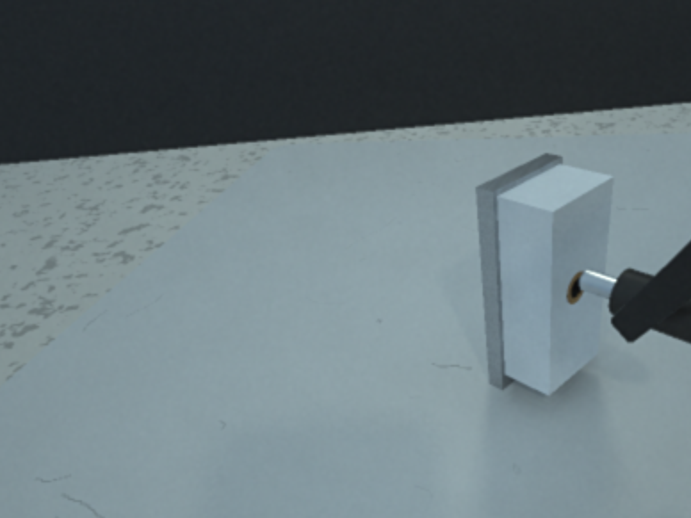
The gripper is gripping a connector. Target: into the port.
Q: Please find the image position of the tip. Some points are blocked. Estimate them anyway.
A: (583, 278)

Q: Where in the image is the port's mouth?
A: (576, 287)

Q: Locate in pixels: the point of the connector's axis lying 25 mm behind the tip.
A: (675, 310)

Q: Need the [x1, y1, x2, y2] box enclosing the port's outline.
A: [570, 277, 582, 298]

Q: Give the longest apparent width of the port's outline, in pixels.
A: 22 px

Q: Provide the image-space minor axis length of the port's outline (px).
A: 10 px

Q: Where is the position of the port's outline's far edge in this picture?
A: (581, 289)

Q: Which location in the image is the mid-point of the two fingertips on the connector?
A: (639, 315)

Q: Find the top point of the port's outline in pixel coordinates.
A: (580, 277)

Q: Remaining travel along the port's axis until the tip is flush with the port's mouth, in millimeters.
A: 7.2 mm

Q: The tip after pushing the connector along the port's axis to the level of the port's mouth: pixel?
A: (560, 270)

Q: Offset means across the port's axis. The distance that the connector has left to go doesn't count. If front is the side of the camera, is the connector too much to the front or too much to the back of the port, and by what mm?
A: Too much to the front, 11.5 mm.

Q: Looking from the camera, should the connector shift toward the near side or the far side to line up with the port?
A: Far side

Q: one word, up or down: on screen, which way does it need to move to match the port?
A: down

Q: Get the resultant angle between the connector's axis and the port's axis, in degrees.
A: 0°
